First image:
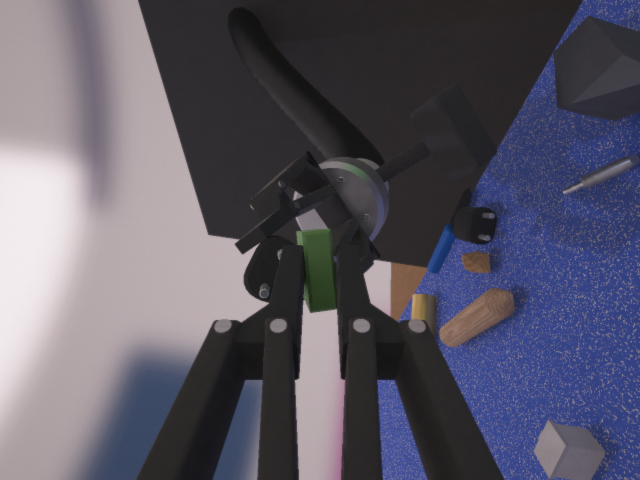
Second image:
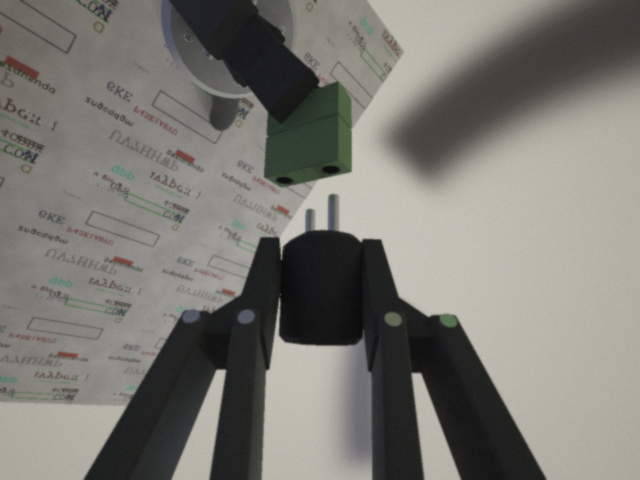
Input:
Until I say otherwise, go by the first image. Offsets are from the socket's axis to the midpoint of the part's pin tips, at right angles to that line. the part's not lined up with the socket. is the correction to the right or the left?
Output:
to the right
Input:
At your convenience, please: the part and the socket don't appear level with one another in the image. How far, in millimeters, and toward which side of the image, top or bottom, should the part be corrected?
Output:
Toward the top, 5.7 mm
